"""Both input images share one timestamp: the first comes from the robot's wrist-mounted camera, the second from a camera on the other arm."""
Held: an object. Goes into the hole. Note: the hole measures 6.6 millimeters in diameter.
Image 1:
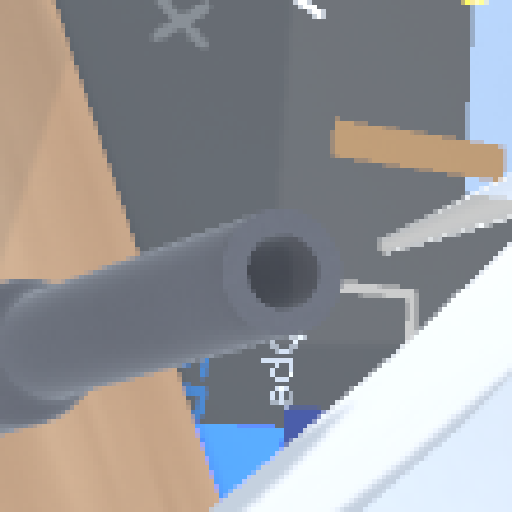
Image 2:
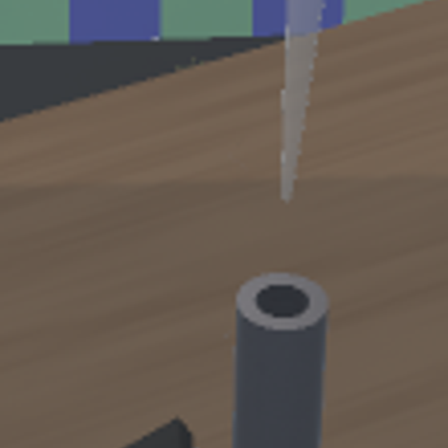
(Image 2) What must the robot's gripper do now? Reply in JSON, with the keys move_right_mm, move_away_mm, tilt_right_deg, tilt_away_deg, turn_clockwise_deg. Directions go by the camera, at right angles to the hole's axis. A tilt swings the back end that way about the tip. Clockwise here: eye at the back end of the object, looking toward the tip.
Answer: {"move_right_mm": 0.1, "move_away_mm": 0.7, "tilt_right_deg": -3, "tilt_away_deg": 0, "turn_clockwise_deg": 0}
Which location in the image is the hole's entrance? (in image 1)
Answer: [283, 271]
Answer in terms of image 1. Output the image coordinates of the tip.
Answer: [385, 246]
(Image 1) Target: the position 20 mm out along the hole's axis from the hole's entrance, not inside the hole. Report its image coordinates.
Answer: [402, 235]
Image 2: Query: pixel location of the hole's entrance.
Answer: [282, 301]
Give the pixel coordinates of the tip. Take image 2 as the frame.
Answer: [285, 197]
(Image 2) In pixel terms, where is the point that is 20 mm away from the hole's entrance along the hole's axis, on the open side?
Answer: [288, 167]
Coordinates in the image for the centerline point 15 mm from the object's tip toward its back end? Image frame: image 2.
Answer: [296, 92]
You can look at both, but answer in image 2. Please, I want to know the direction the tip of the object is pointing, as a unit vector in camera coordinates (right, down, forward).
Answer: [-0.03, 0.85, 0.53]
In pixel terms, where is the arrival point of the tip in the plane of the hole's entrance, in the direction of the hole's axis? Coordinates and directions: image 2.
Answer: [281, 304]
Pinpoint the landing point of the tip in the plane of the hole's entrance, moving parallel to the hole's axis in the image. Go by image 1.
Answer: [291, 275]
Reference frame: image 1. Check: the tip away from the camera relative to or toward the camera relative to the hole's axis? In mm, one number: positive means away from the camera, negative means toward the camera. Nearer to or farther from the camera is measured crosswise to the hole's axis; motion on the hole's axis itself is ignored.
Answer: 0.6
